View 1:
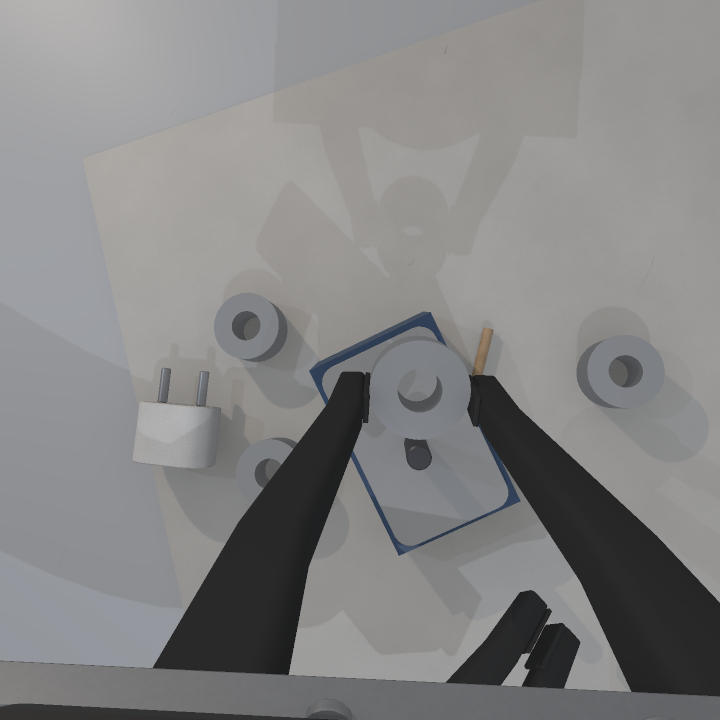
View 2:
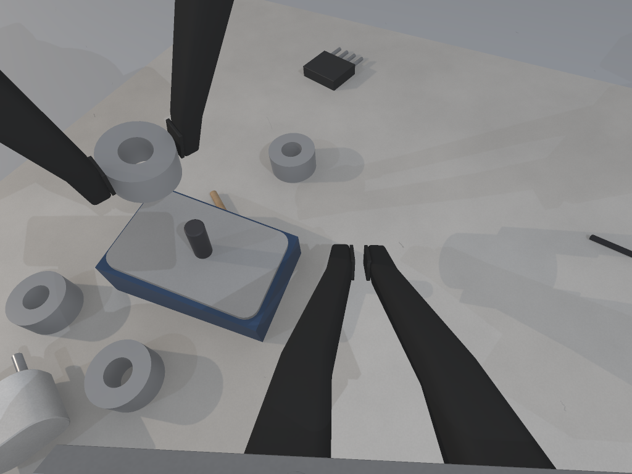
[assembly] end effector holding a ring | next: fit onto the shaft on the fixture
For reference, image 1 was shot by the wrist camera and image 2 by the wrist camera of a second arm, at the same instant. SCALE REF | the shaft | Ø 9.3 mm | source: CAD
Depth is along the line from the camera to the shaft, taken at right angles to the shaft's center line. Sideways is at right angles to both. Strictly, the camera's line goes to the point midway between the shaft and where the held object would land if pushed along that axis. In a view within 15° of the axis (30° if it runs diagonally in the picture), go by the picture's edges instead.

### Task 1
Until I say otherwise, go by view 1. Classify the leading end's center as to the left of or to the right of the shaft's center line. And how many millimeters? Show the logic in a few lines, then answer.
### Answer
Leading end at [416, 381], shaft at [419, 458]
Gap along the axis ≈ 12.3 mm
Pushed straight on, it lands at [414, 378]
Its miss has a component of 5.4 px to the left
Scale that way ≈ 2.78 px/mm
Offset = 5.4 / 2.78 = 1.9 mm
So: 1.9 mm left
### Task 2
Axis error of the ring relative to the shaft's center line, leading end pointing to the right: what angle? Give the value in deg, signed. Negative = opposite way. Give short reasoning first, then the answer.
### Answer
Leading end at [416, 381]
10 mm back along its center line: [418, 386]
If it were straight, that would be at [418, 384]
The difference has a component of 0.3 px to the right
At about 3.16 px/mm, that's 0.3 / 3.16 = 0.1 mm
Its tail end leans asin(0.1 / 10) = 1° that way, so its leading end points to the left
So: -1
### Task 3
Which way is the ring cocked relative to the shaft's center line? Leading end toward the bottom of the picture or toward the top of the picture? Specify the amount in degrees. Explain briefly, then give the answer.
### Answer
Leading end at [416, 381]
10 mm back along its center line: [418, 386]
If it were straight, that would be at [418, 384]
The difference has a component of 2.5 px toward the bottom of the picture
At about 3.14 px/mm, that's 2.5 / 3.14 = 0.8 mm
Its tail end leans asin(0.8 / 10) = 5° that way, so its leading end points toward the top of the picture
So: 5 deg up
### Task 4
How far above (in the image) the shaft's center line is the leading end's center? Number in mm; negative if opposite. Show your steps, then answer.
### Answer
Leading end at [416, 381], shaft at [419, 458]
Gap along the axis ≈ 12.3 mm
Pushed straight on, it lands at [414, 378]
Its miss has a component of 80.1 px toward the top of the picture
Scale that way ≈ 2.75 px/mm
Offset = 80.1 / 2.75 = 29.1 mm
So: 29.1
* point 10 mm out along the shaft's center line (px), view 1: [421, 465]
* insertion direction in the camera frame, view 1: [0.05, -0.06, 1.00]
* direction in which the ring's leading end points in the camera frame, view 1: [0.04, -0.14, 0.99]
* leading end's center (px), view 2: [145, 173]
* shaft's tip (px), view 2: [194, 227]
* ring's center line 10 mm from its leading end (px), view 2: [139, 159]
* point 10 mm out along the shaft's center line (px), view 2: [189, 215]
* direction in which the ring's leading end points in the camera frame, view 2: [-0.16, 0.43, 0.89]
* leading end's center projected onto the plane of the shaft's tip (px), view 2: [153, 189]
